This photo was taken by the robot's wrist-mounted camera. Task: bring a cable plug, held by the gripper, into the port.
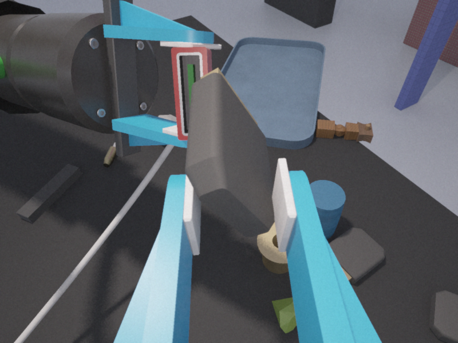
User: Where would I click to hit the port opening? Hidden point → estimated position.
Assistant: (191, 95)

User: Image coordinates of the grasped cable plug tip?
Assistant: (231, 101)

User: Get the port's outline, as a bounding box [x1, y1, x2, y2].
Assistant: [179, 55, 203, 133]

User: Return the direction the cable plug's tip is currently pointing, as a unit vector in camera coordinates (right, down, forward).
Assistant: [-0.03, -0.78, 0.63]

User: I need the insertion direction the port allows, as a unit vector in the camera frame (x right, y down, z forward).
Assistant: [0.02, -0.33, 0.94]

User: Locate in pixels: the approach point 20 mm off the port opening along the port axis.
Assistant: (183, 101)

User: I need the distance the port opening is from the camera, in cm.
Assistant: 12.4 cm

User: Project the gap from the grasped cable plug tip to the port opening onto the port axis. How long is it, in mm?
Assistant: Can't tell exactly when looking along the axis: roughly 3 to 17 mm. A side view would help.

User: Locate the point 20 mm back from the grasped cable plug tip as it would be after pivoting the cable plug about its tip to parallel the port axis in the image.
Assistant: (230, 109)

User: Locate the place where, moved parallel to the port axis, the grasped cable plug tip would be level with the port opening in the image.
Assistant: (231, 99)

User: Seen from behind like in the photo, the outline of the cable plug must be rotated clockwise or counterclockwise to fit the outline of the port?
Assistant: clockwise

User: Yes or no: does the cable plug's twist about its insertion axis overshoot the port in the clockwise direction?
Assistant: No

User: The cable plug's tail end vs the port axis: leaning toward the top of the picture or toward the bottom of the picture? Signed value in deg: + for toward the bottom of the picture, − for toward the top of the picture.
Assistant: 32

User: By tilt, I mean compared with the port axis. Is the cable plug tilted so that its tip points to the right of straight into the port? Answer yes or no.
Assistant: no

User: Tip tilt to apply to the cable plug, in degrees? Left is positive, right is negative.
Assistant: -3°

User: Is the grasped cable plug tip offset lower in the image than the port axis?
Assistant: yes

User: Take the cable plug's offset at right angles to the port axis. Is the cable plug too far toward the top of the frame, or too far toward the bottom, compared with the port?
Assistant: Too far toward the bottom

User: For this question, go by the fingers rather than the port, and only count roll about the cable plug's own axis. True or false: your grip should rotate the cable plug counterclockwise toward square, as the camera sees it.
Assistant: False

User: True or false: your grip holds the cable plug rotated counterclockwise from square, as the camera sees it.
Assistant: True
